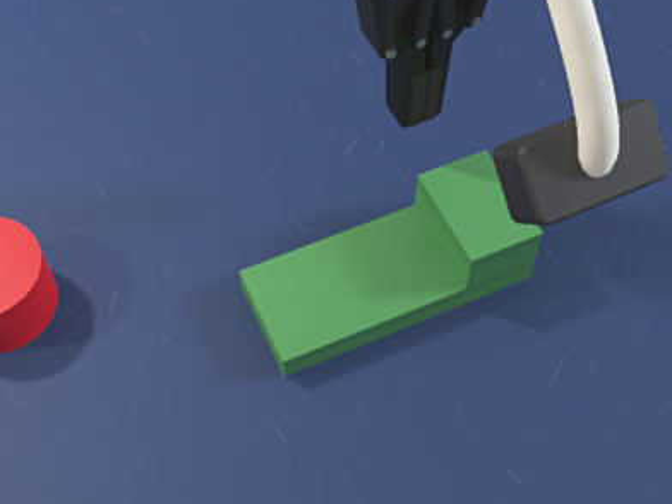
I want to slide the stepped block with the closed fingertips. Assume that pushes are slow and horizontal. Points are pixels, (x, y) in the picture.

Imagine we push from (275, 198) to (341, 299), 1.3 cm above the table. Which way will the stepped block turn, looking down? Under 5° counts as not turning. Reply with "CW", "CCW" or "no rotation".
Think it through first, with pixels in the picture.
In the picture, it goes mostly down.
The center of mass is at (414, 257).
The push's line passes left of the center of mass.
Pushing down, left of the center of mass, turns it counterclockwise.
Answer: CCW
